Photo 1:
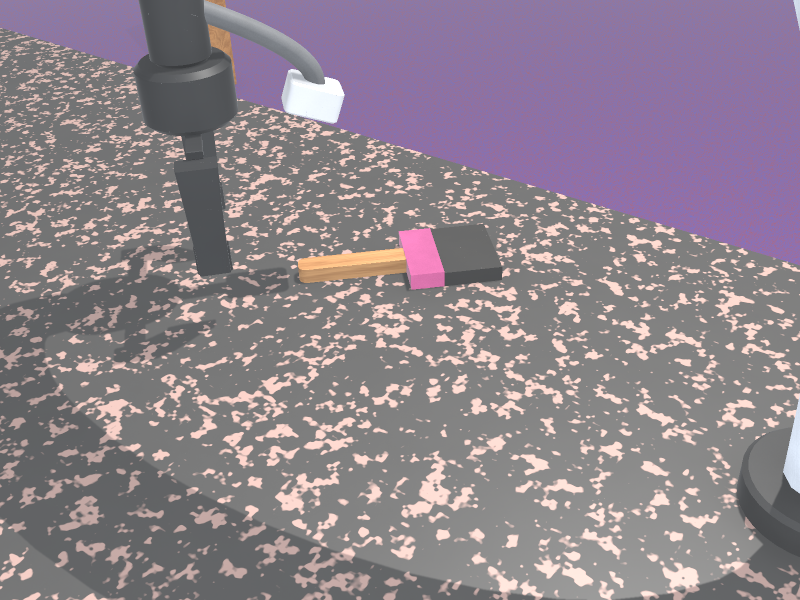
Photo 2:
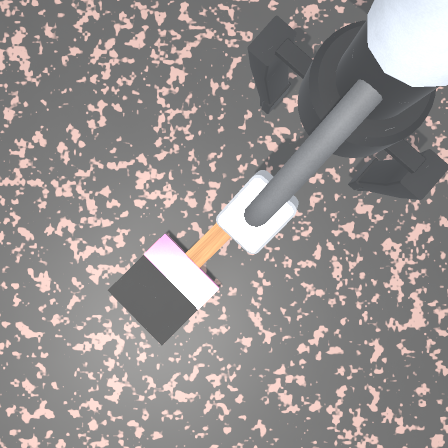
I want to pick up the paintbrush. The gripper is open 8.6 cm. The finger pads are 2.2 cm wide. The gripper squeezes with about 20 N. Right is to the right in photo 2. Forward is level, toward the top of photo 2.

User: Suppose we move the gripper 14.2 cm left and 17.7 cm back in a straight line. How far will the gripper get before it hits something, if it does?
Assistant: All the way
